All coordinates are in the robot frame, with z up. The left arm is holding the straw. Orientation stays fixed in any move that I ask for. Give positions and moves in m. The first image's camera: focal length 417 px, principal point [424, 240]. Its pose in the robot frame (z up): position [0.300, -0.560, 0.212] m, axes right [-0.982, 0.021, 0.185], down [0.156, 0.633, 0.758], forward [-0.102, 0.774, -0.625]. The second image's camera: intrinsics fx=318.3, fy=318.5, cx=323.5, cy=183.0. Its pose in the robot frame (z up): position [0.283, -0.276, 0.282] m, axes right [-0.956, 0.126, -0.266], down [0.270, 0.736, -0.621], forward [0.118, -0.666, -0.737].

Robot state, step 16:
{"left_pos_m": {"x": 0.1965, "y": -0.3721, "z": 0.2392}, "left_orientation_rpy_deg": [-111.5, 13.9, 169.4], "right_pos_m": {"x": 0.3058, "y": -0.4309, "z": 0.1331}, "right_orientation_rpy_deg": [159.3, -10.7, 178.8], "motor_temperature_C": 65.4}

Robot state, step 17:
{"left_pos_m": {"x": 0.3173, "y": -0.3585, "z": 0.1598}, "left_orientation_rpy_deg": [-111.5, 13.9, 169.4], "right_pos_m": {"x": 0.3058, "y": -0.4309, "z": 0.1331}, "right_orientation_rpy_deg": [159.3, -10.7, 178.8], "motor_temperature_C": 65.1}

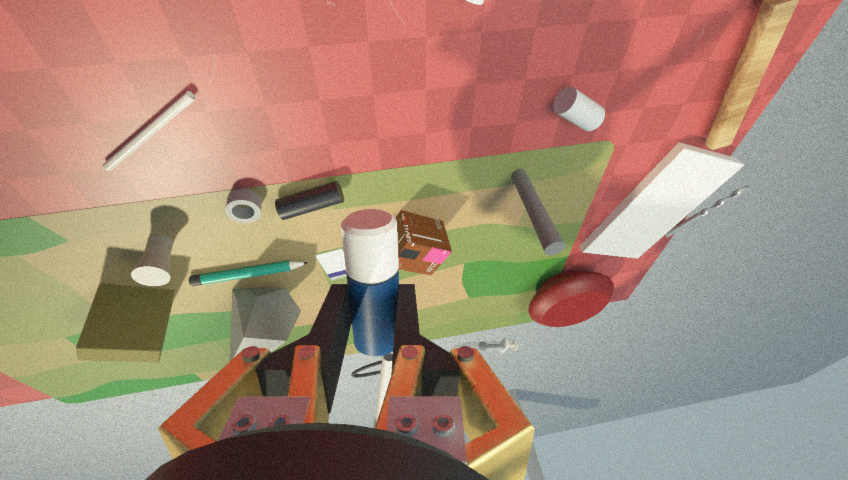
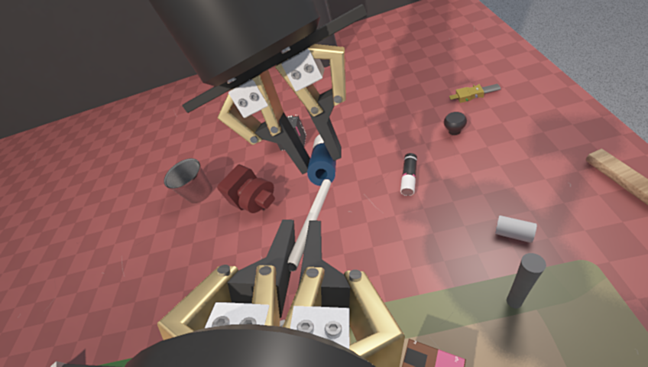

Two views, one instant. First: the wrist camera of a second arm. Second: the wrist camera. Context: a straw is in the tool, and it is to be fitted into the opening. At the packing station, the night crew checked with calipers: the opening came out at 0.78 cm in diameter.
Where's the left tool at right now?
{"x": 0.3173, "y": -0.3585, "z": 0.1598}
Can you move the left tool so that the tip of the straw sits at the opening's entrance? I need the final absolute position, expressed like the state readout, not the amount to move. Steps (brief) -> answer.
Now at {"x": 0.3173, "y": -0.3585, "z": 0.1598}
Move by {"x": 0.0029, "y": -0.0113, "z": -0.0028}
x: 0.3173 + 0.0029 = 0.3202
y: -0.3585 - 0.0113 = -0.3698
z: 0.1598 - 0.0028 = 0.1570
Answer: {"x": 0.3202, "y": -0.3698, "z": 0.1570}
